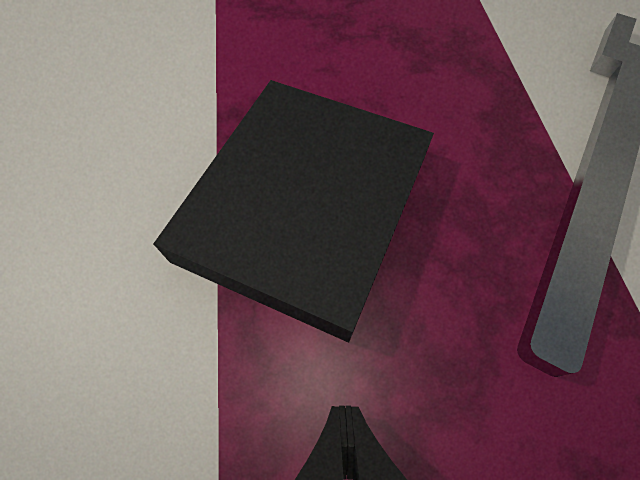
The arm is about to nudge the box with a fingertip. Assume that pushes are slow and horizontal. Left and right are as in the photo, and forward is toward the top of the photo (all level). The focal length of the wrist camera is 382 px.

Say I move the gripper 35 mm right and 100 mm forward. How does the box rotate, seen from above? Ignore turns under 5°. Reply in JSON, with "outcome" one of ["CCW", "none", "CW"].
{"outcome": "none"}

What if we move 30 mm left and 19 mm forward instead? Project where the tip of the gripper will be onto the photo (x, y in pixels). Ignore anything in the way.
(276, 372)

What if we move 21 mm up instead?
(347, 419)

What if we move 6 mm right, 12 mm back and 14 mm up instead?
(363, 454)
